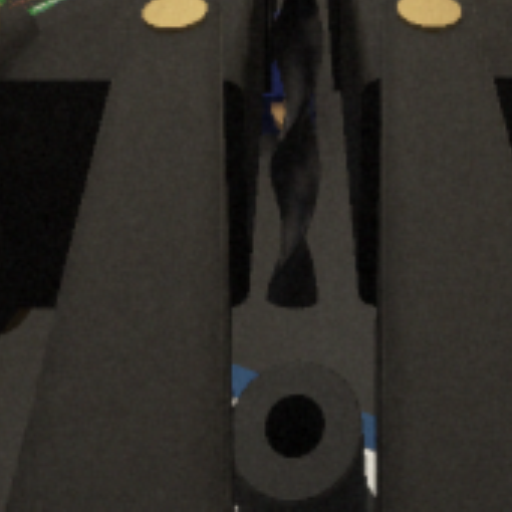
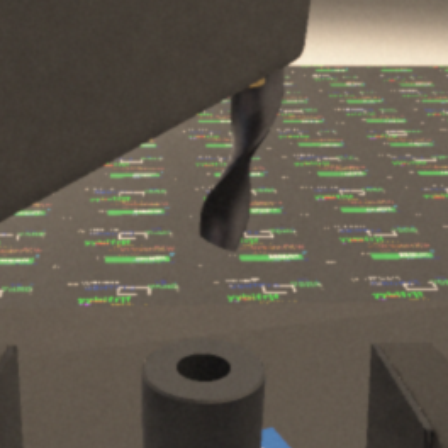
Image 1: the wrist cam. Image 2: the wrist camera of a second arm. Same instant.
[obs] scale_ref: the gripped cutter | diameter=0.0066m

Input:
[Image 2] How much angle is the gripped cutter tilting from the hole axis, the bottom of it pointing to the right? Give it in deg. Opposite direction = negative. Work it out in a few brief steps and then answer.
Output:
Bottom at [217, 242]
20 mm back along its center line: [256, 98]
If it were straight, that would be at [221, 96]
The difference has a component of 35.3 px to the right
At about 7.85 px/mm, that's 35.3 / 7.85 = 4.5 mm
Its upper end leans asin(4.5 / 20) = 13° that way, so its bottom points to the left
Final answer: -13

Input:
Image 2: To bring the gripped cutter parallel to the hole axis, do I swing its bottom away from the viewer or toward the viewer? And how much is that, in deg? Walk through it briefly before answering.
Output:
If it were straight, the gripped cutter would be seen about 68° from end-on
It's seen about 74° from end-on
Its upper end leans 74 - 68 = 6° away from the viewer, so its bottom points toward the viewer
Final answer: Away, 6 degrees
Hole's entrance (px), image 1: [294, 424]
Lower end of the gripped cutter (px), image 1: [291, 300]
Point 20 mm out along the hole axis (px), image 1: [282, 305]
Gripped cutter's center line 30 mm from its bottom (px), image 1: [297, 68]
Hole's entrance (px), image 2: [203, 367]
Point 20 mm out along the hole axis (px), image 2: [206, 240]
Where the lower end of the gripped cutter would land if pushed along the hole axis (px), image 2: [213, 367]
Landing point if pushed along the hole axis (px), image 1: [303, 416]

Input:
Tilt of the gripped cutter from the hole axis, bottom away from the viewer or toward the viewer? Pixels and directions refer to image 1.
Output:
Toward
